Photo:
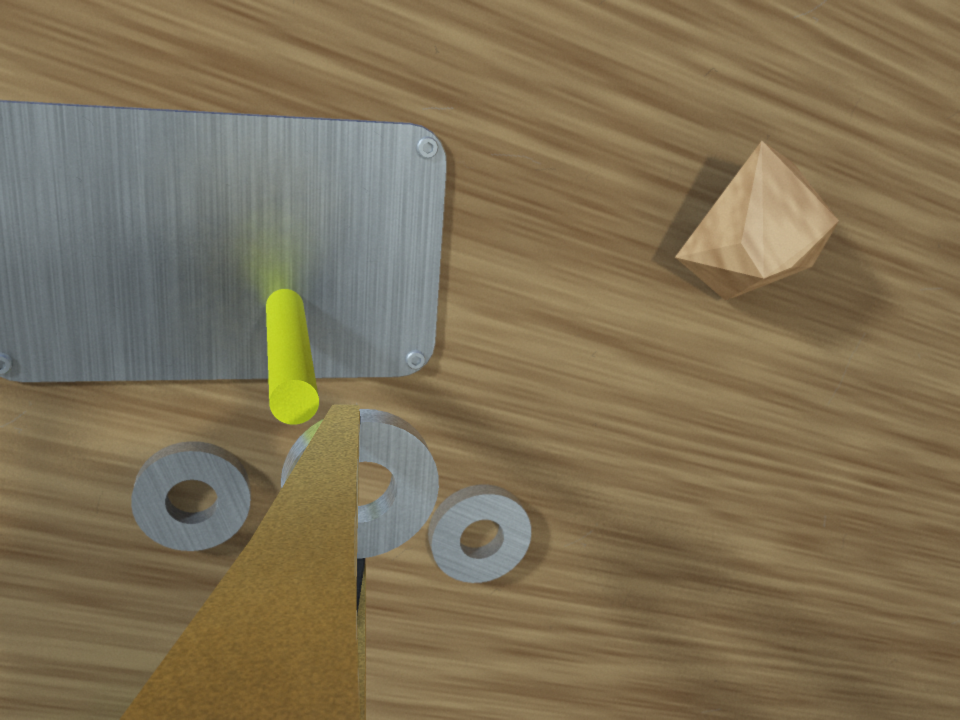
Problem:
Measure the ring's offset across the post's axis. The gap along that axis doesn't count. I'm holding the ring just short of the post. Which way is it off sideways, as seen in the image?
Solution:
Right.

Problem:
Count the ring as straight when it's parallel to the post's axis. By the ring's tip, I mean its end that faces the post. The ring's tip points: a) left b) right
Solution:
a

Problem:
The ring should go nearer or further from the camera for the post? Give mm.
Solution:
Nearer, 17.2 mm.

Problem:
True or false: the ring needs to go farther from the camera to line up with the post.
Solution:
False
